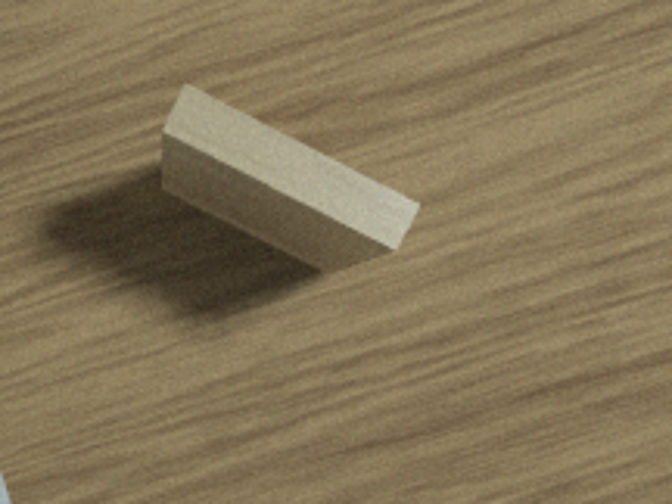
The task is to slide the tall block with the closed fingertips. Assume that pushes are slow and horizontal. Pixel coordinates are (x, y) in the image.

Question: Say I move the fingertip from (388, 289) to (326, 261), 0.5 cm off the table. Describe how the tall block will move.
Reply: It slides along with almost no turn.
